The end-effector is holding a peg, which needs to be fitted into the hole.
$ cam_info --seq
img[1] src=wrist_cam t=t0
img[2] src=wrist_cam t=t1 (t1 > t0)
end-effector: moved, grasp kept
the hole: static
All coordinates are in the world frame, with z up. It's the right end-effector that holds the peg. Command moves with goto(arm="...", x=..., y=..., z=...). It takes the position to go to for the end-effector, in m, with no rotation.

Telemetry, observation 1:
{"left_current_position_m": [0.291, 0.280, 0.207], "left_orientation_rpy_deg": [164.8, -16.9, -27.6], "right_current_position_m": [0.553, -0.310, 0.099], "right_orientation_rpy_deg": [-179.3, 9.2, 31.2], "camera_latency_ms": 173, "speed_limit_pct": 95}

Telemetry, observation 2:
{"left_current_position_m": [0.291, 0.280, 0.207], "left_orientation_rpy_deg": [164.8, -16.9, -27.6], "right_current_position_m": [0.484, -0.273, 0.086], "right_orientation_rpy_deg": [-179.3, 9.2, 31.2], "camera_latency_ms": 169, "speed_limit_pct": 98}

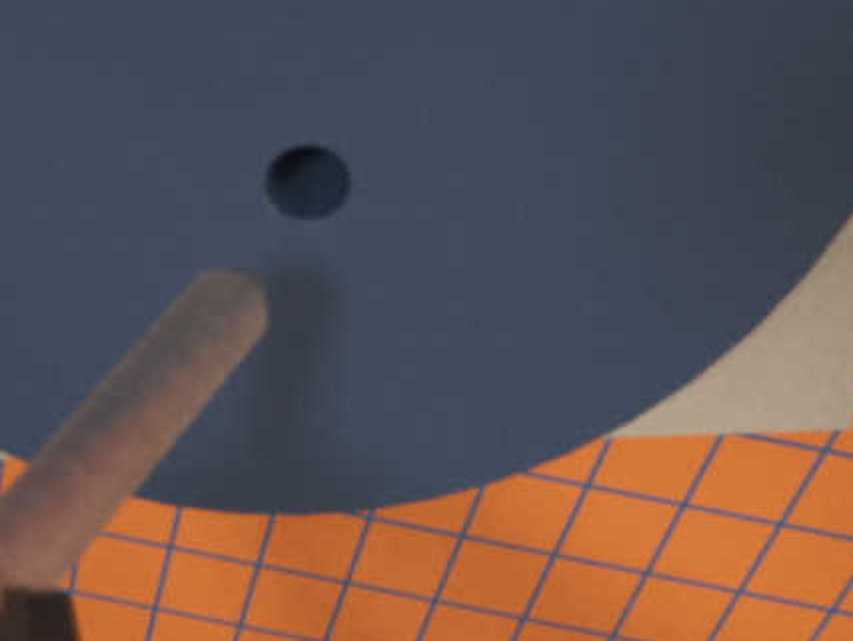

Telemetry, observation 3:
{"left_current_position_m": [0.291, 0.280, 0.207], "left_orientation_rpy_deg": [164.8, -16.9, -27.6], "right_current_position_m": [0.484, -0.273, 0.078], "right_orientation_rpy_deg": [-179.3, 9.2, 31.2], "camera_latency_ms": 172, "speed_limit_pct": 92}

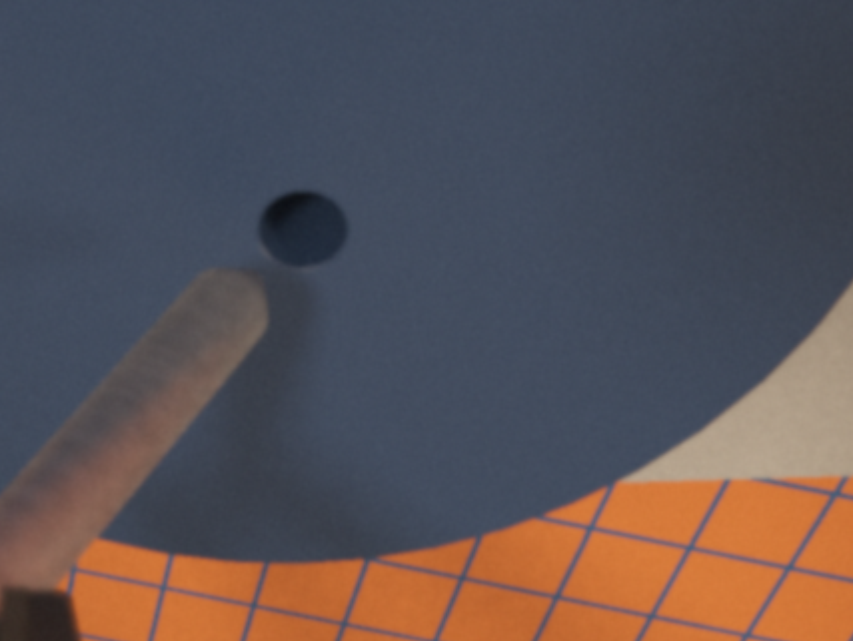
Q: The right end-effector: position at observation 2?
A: [0.484, -0.273, 0.086]

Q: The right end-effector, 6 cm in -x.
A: goto(arm="right", x=0.424, y=-0.273, z=0.078)
